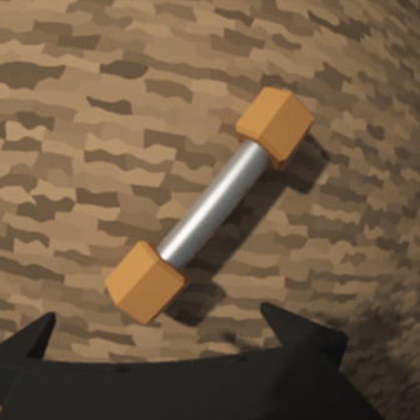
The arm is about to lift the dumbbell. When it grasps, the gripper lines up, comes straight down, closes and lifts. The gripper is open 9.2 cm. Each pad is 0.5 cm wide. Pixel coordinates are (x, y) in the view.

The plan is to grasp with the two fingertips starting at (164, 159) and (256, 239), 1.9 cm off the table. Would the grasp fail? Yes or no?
No
